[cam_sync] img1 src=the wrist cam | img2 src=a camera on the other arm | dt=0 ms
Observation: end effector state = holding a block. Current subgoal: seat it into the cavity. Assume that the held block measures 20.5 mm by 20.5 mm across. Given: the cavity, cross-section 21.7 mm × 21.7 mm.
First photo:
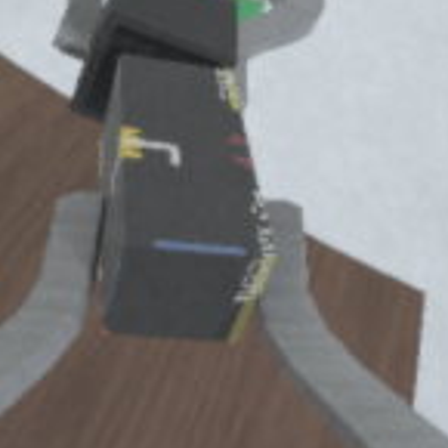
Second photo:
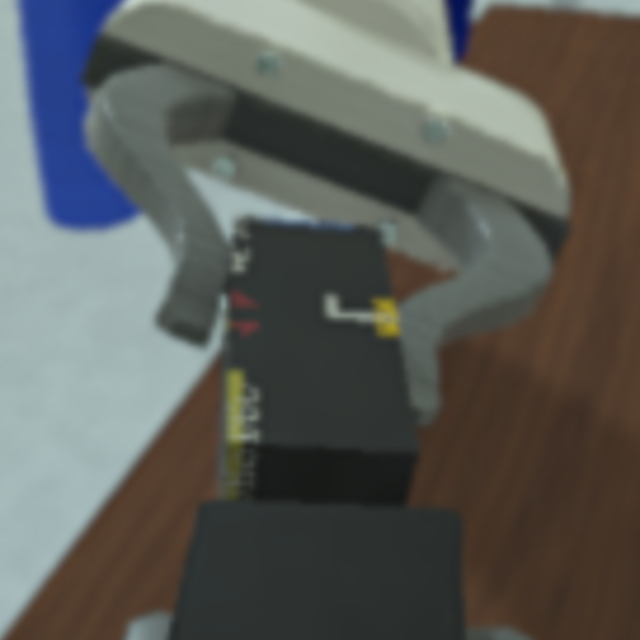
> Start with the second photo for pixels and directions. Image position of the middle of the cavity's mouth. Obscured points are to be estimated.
(332, 590)

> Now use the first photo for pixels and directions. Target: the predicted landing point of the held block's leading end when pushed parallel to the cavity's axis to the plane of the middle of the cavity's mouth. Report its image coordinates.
(168, 79)

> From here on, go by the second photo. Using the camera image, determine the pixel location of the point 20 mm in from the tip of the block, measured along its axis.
(306, 397)

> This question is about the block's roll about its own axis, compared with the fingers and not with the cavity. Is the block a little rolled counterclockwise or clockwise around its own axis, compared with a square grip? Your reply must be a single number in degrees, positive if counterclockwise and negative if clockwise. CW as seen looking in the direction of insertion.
-14

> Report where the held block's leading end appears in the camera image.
(314, 513)

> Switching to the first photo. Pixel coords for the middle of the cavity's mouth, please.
(150, 86)

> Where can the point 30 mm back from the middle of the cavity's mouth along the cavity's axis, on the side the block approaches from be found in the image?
(133, 188)

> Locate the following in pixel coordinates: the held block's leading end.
(164, 106)

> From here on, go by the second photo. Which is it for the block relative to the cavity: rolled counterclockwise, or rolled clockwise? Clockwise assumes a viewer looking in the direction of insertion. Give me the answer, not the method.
counterclockwise

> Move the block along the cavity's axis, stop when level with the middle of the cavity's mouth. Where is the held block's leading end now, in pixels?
(307, 571)

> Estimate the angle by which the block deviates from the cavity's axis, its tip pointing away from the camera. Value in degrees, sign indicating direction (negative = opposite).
1

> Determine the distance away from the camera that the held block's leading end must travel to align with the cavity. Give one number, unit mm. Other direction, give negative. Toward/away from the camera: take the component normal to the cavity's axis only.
2.6

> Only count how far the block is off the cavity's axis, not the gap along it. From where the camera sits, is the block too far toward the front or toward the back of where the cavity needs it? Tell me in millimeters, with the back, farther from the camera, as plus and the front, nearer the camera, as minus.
-2.6 mm

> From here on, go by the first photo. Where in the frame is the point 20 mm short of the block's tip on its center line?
(172, 179)

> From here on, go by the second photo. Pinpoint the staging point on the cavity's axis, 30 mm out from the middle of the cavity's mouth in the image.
(350, 416)

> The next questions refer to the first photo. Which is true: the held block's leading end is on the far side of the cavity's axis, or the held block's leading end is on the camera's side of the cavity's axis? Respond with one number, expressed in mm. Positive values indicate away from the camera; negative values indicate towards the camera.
-2.3

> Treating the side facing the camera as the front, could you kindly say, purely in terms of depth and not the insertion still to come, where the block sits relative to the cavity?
In front of it
